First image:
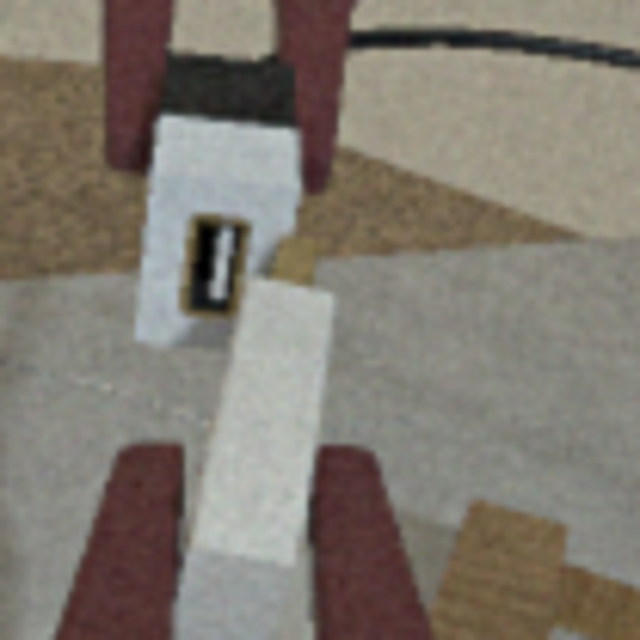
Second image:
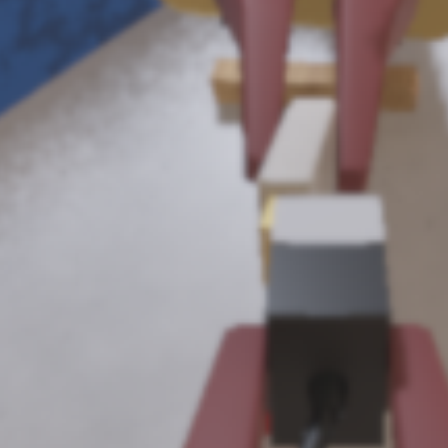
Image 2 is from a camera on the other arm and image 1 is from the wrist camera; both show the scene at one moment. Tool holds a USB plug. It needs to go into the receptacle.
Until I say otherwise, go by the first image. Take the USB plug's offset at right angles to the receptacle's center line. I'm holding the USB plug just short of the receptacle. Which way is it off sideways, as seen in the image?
Right.

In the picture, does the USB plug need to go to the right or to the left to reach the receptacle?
It needs to go to the left.

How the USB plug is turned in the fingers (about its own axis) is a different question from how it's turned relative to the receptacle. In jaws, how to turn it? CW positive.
-9°

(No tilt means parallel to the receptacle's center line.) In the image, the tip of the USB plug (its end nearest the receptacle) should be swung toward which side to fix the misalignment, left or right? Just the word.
left

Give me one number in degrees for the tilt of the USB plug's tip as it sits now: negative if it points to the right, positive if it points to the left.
-7°
